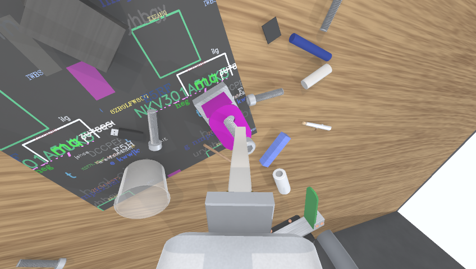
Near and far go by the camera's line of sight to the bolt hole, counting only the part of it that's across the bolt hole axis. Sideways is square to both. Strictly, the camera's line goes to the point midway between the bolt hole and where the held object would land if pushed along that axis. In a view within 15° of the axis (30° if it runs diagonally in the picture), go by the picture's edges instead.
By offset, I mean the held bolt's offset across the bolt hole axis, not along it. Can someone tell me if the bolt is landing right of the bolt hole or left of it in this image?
It's landing left of it.
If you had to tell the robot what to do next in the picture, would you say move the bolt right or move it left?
I'd say move it right.
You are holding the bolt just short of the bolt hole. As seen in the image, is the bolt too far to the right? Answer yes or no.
No
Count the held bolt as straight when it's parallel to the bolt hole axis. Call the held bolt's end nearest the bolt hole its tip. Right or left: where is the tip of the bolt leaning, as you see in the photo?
left
